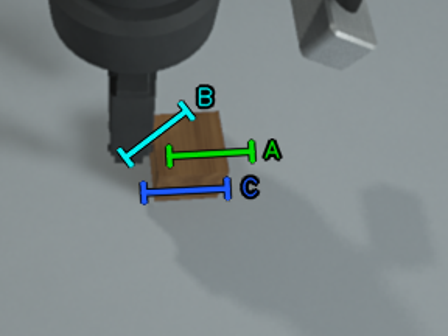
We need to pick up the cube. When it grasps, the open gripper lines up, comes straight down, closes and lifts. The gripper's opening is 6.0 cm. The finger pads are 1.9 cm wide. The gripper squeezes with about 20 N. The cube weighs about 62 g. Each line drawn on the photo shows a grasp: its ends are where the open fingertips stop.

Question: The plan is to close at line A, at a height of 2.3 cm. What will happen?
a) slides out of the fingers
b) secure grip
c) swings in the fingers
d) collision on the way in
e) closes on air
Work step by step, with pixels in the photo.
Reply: Open fingertips: (169, 156) and (251, 151)
Way in: a finger hits the cube at (173, 153).
Answer: d
